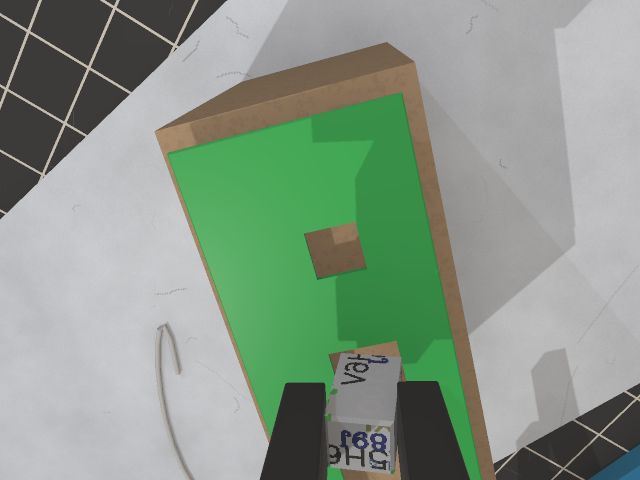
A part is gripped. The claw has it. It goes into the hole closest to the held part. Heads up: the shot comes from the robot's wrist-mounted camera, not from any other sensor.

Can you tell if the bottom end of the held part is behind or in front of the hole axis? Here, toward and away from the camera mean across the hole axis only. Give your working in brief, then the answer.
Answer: Tip at [371, 377], hole at [369, 376]
Gap along the axis ≈ 9.1 mm
Pushed straight in, it lands at [370, 357]
Its miss has a component of 18.3 px toward the viewer
Scale that way ≈ 3.02 px/mm
Offset = 18.3 / 3.02 = 6.1 mm
So: in front
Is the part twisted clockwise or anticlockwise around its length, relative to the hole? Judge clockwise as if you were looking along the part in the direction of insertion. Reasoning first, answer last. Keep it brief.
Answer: Across its tip, its midline runs from [345, 375] to [398, 379]
Matched to the hole, that would run from [346, 379] to [397, 375]
So it's rolled about 12° clockwise
So: clockwise
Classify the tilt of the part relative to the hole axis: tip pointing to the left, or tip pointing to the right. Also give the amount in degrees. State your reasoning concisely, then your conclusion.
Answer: Tip at [371, 377]
20 mm back along its center line: [362, 431]
If it were straight, that would be at [374, 429]
The difference has a component of 12.5 px to the left
At about 4.34 px/mm, that's 12.5 / 4.34 = 2.9 mm
Its back end leans asin(2.9 / 20) = 8° that way, so its tip points to the right
So: right, 8°
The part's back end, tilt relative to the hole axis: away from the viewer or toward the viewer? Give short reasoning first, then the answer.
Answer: Tip at [371, 377]
20 mm back along its center line: [362, 431]
If it were straight, that would be at [374, 429]
The difference has a component of 3.0 px away from the viewer
At about 3.49 px/mm, that's 3.0 / 3.49 = 0.9 mm
Its back end leans asin(0.9 / 20) = 3° that way, so its tip points toward the viewer
So: away
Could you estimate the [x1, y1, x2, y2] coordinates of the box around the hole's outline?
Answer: [328, 340, 410, 409]
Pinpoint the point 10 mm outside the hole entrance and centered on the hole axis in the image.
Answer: [370, 398]
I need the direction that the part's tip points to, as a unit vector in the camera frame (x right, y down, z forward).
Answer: [0.20, -0.41, 0.89]
